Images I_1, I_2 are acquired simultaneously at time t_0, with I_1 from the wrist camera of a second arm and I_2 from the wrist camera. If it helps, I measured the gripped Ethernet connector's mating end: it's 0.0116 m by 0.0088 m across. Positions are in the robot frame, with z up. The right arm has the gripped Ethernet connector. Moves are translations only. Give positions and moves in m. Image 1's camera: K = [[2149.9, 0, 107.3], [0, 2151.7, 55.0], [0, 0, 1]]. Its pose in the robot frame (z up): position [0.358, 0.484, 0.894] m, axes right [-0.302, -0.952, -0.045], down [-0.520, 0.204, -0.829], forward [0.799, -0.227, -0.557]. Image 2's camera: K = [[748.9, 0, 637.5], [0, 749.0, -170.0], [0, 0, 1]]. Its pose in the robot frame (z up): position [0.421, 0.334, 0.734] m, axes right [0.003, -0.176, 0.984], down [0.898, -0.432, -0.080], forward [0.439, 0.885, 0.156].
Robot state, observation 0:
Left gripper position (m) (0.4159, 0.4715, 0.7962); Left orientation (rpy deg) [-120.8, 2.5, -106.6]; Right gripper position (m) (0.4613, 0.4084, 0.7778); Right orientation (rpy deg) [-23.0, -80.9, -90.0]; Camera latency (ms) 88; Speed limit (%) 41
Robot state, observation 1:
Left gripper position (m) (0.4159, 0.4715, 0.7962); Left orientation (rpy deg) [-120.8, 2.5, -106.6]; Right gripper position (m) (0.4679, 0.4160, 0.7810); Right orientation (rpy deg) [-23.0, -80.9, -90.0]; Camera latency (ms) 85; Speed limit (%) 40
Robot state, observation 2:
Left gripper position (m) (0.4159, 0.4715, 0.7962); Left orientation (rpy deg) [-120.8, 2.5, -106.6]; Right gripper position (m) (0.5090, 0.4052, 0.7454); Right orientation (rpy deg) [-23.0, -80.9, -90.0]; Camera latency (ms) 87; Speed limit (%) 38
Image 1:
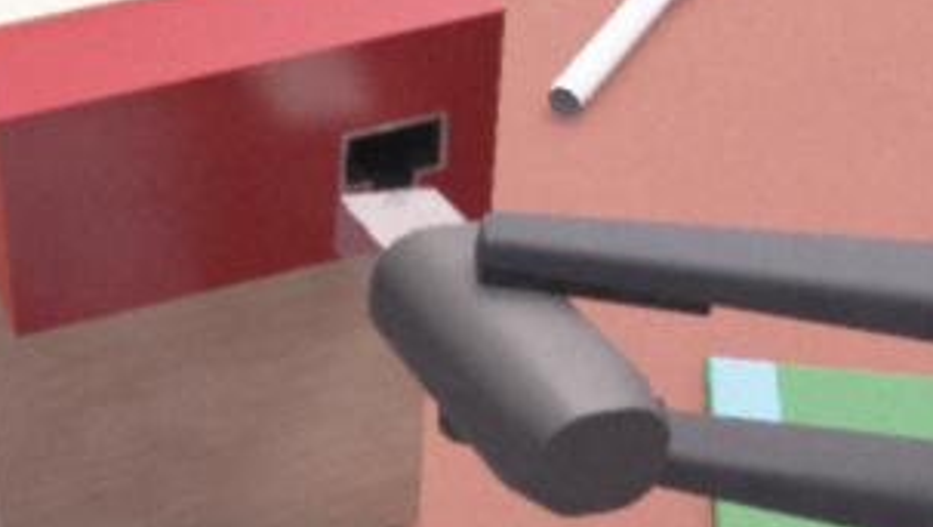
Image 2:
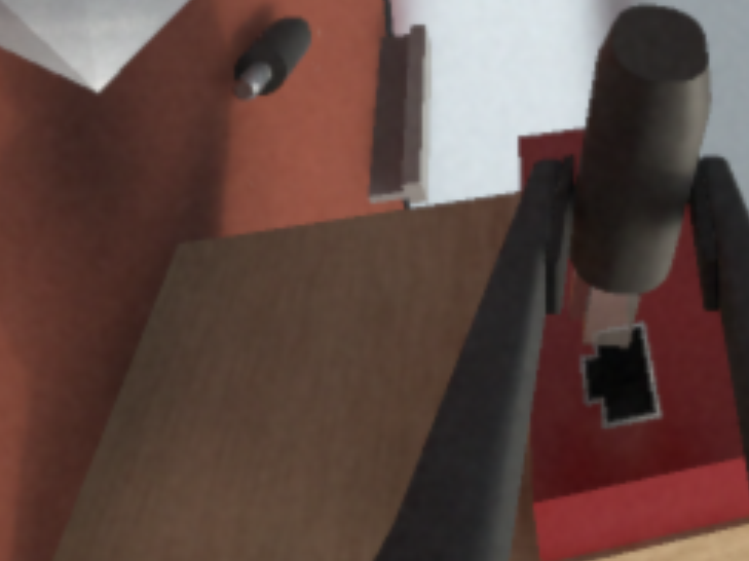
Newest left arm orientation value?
[-120.8, 2.5, -106.6]
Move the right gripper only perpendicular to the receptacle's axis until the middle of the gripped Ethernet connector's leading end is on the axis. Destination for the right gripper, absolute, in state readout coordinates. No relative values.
(0.5090, 0.4001, 0.7474)
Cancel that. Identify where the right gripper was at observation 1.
(0.4679, 0.4160, 0.7810)
